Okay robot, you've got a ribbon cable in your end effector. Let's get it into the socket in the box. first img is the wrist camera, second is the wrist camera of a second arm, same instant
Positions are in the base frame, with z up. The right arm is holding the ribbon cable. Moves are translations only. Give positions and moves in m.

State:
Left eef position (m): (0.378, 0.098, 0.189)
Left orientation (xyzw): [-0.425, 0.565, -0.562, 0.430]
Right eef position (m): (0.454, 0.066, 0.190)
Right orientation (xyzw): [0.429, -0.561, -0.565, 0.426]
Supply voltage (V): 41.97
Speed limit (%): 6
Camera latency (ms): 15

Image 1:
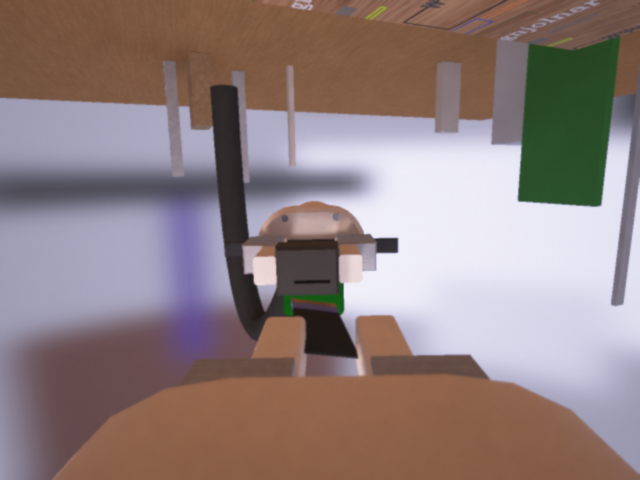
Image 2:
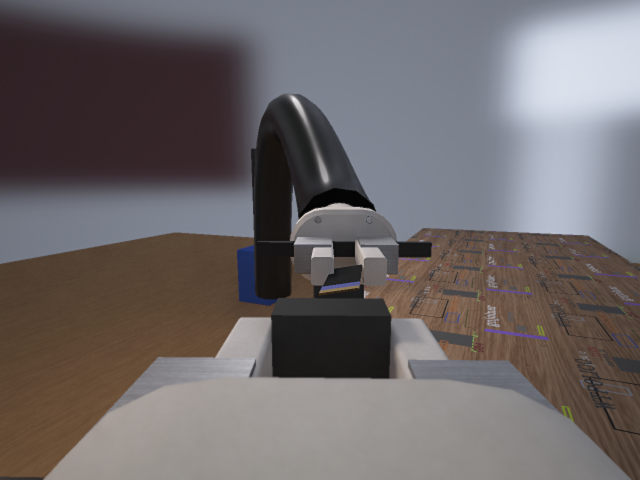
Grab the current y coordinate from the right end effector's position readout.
0.066
